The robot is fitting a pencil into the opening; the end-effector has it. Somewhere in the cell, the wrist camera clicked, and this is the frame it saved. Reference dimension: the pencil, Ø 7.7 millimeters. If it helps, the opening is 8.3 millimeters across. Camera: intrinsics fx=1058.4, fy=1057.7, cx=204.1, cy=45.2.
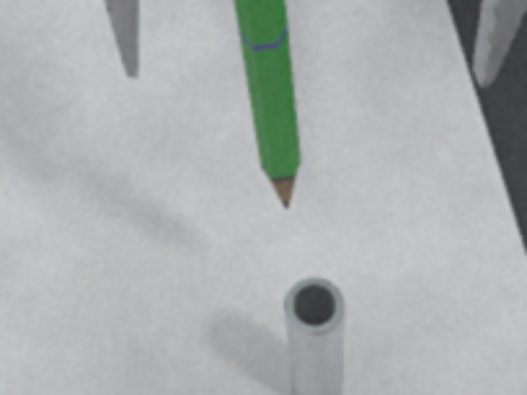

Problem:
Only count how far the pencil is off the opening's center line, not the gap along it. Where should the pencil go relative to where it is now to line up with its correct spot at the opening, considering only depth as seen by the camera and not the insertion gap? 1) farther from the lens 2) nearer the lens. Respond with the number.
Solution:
2
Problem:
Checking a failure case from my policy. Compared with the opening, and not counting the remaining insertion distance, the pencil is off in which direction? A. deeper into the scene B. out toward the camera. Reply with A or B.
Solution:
A
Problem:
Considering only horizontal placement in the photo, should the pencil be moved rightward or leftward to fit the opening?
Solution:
It should be moved rightward.
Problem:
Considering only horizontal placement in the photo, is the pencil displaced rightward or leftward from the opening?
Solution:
It's displaced leftward.
